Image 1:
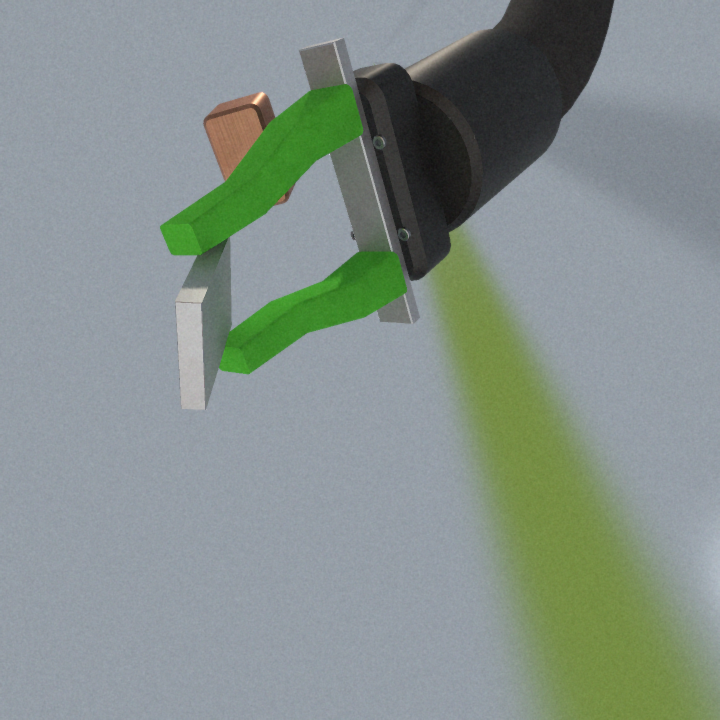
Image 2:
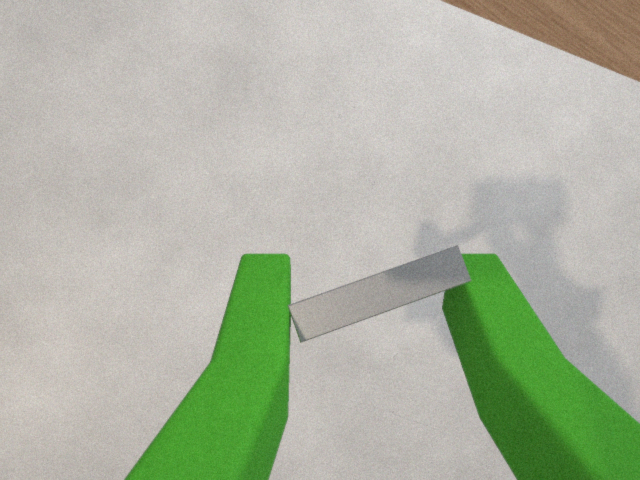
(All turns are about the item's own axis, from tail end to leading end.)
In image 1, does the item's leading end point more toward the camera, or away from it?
toward

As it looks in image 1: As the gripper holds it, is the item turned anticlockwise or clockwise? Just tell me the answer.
clockwise
